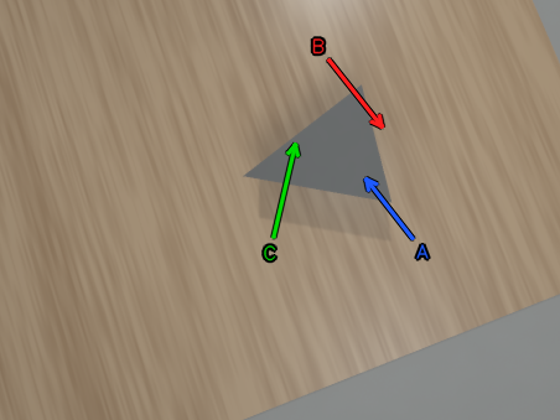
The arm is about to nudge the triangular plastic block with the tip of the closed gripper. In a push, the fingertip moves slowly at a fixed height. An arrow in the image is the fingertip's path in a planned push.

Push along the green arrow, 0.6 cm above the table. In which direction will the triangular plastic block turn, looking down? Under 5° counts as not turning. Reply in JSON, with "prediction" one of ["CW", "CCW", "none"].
{"prediction": "CW"}
